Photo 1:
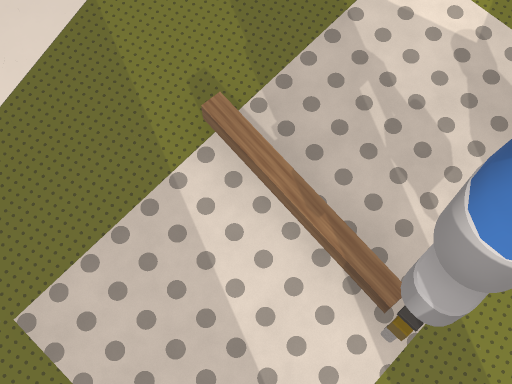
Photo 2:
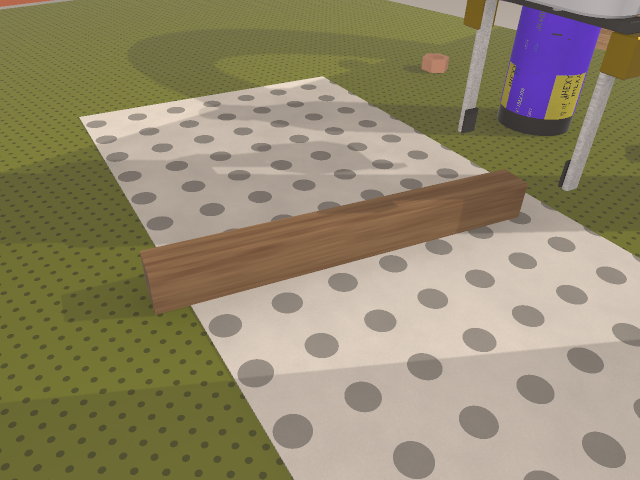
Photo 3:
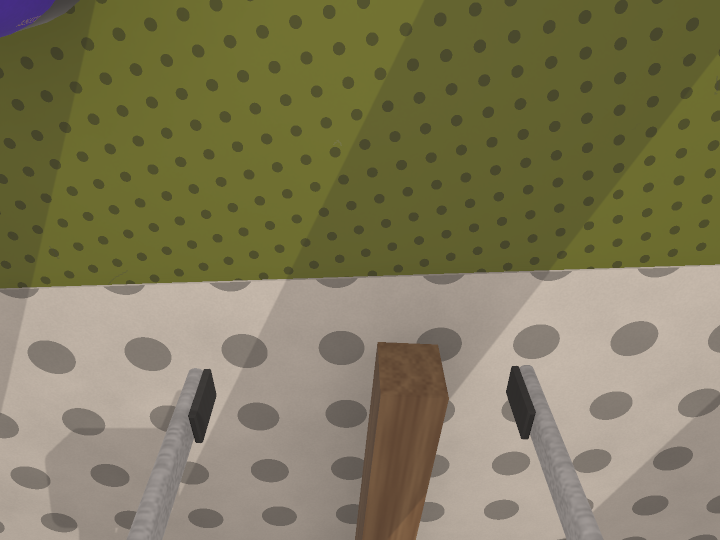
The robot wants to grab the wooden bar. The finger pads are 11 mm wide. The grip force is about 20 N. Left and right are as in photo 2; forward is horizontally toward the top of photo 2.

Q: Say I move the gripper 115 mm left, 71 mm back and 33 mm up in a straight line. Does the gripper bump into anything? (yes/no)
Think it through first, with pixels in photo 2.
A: Path of the gripper's tip: (512, 156) to (346, 153)
Height above the table: 29 mm to 62 mm
Nothing is in the way.
Answer: no
